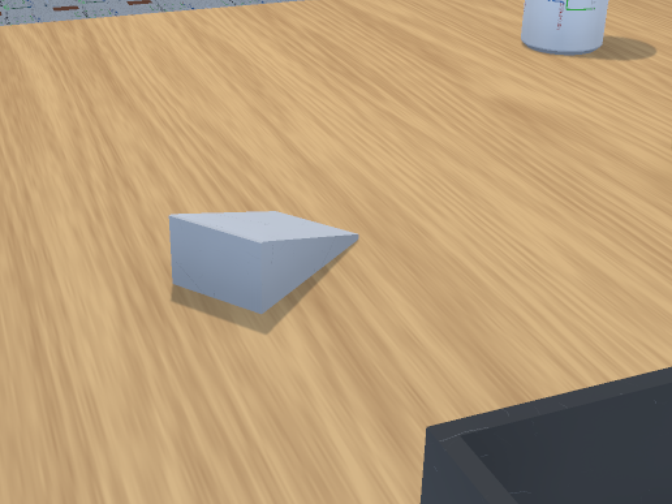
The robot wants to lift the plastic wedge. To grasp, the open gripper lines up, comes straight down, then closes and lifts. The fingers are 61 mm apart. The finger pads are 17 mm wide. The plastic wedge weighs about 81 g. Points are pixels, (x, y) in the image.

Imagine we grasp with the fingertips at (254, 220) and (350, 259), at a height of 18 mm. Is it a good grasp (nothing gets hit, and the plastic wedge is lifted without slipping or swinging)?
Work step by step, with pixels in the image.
Way in: a finger hits the plastic wedge at (242, 219).
Answer: No
